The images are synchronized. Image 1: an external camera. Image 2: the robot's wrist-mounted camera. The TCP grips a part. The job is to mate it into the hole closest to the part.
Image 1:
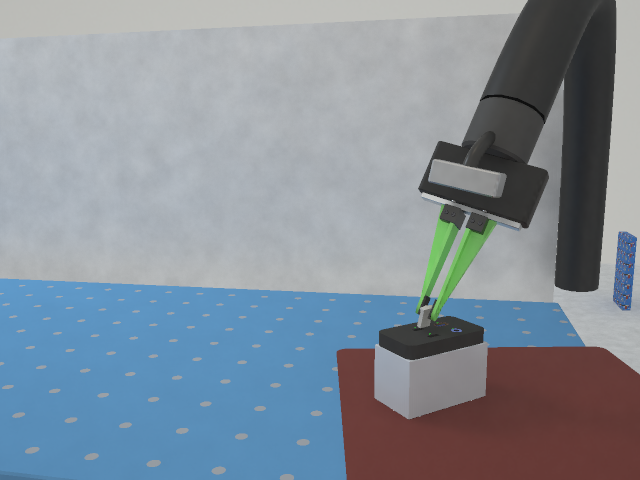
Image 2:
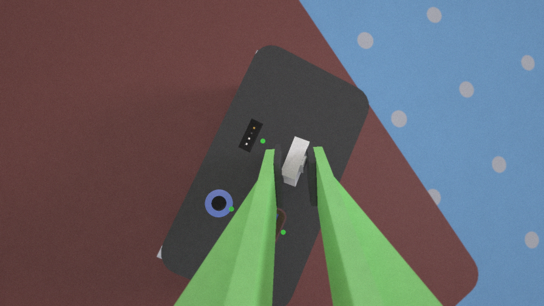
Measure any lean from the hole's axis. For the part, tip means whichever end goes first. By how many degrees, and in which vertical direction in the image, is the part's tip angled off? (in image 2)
8° down
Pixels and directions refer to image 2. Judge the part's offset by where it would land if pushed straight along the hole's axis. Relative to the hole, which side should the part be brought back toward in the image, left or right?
Right
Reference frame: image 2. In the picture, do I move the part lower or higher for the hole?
Move it higher in the picture.
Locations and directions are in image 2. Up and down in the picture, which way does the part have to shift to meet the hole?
Up
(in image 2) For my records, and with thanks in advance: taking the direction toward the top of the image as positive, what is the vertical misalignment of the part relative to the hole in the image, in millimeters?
-4.7 mm
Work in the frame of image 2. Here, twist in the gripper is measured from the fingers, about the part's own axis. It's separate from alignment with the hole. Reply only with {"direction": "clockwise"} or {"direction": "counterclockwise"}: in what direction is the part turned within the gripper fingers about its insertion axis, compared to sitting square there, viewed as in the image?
{"direction": "clockwise"}
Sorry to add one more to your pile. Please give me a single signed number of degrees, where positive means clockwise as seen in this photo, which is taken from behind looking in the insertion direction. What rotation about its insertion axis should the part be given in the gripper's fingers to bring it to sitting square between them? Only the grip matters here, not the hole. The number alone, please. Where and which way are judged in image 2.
-24
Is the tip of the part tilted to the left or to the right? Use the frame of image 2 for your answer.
The tip is tilted to the right.
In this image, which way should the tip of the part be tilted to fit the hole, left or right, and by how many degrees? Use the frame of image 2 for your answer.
Left, 15 degrees
